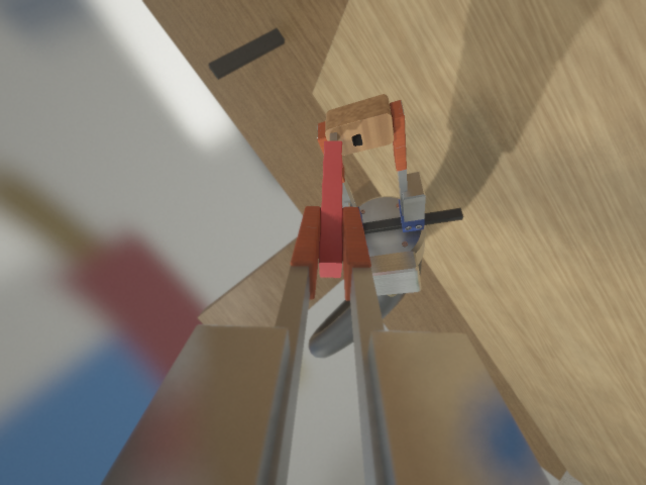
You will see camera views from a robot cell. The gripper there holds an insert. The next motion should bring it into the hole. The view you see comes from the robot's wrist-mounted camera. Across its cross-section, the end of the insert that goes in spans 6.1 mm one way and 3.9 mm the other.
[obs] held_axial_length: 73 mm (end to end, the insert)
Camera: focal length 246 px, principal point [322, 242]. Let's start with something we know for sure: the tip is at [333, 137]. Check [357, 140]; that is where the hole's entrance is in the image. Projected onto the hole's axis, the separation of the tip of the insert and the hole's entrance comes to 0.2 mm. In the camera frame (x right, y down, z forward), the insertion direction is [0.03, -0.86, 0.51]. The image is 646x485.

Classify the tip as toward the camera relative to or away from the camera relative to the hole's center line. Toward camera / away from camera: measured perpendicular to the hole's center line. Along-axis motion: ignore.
Toward
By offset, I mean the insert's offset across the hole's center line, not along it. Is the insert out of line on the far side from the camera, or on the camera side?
On the camera side, 2.8 mm.
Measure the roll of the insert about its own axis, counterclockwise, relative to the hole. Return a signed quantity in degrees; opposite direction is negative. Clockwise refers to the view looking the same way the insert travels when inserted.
-17
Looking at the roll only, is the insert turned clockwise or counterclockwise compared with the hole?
Clockwise
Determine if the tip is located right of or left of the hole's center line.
Left
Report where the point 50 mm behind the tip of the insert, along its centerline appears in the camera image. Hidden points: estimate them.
[331, 217]
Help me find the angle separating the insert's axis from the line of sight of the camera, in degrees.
36 degrees
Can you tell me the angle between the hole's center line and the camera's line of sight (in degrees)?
37 degrees
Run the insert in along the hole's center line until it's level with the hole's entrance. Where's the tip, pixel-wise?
[333, 137]
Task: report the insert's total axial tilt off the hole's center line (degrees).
0 degrees
